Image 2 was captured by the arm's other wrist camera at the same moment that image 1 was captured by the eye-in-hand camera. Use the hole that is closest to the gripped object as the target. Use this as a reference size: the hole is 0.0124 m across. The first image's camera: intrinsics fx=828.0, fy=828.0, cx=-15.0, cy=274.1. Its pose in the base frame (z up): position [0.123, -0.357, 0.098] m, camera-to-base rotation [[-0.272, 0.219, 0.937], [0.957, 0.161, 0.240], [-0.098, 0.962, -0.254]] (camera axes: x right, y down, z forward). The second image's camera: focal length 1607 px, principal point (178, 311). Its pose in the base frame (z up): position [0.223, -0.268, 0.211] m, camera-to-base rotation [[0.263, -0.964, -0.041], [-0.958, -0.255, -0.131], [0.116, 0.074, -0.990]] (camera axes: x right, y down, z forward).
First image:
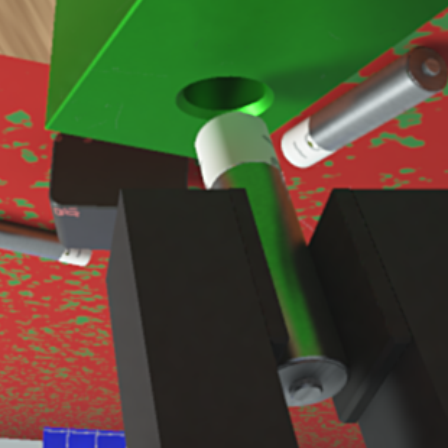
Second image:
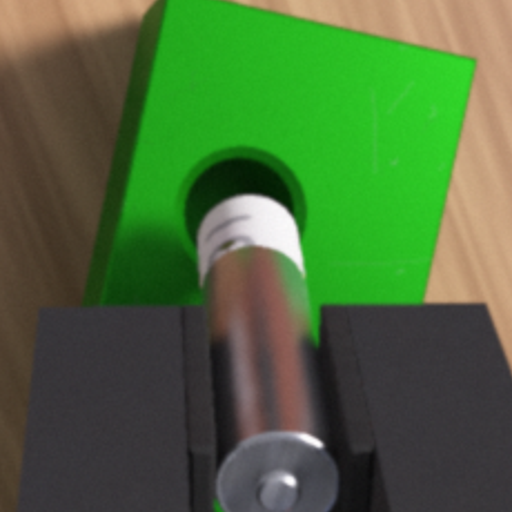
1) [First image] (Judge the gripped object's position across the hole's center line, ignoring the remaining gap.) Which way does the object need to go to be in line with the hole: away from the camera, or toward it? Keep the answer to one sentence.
It needs to go away from the camera.
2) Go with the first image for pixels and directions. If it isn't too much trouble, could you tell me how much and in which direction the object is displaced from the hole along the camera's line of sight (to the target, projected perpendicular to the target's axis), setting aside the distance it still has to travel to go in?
2 mm toward the camera
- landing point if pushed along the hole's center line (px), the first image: (232, 92)
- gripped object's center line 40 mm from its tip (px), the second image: (274, 458)
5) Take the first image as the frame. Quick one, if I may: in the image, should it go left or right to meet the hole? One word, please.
left
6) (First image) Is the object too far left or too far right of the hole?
right
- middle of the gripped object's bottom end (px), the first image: (230, 137)
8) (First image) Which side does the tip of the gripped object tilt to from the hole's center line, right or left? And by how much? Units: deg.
left, 11°
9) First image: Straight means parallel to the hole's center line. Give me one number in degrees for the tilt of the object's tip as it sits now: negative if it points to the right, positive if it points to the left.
+11°
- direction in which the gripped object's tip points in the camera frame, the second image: [-0.02, -0.50, 0.86]
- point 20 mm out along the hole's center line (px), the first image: (220, 221)
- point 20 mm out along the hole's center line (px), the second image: (272, 216)
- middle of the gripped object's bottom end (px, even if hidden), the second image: (247, 238)
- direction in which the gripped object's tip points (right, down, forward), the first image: [0.00, -0.76, 0.65]
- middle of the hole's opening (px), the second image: (241, 213)
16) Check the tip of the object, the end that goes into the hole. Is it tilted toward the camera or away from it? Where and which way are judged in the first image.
Away from it
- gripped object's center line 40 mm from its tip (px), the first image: (295, 356)
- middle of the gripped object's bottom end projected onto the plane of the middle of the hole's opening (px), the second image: (236, 236)
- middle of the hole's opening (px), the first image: (223, 99)
